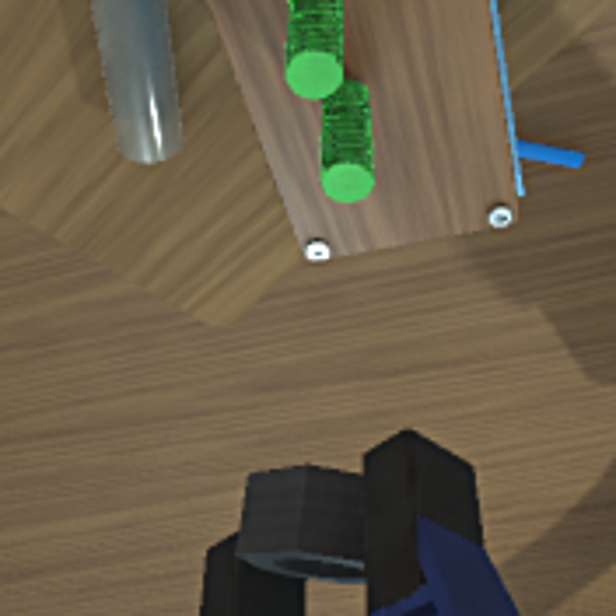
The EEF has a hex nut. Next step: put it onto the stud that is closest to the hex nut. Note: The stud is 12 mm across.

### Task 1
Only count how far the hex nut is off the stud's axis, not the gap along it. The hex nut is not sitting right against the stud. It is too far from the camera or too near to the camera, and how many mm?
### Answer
Too far from the camera, by 2.9 mm.

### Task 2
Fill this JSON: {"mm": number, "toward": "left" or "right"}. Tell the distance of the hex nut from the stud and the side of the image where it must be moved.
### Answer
{"mm": 3.6, "toward": "left"}

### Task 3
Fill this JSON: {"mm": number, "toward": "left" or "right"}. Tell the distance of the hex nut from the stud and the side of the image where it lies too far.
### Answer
{"mm": 3.6, "toward": "right"}

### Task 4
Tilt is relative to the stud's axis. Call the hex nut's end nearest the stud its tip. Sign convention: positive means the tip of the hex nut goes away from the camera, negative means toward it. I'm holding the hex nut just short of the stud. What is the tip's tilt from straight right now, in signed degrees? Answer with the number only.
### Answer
-20

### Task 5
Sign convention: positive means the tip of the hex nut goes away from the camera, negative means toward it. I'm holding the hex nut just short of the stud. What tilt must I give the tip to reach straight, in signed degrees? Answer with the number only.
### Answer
20

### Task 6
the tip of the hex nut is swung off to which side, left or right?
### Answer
right

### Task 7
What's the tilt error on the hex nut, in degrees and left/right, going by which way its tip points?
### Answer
7° right

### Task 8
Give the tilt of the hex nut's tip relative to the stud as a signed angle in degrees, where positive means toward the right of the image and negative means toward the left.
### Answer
+7°
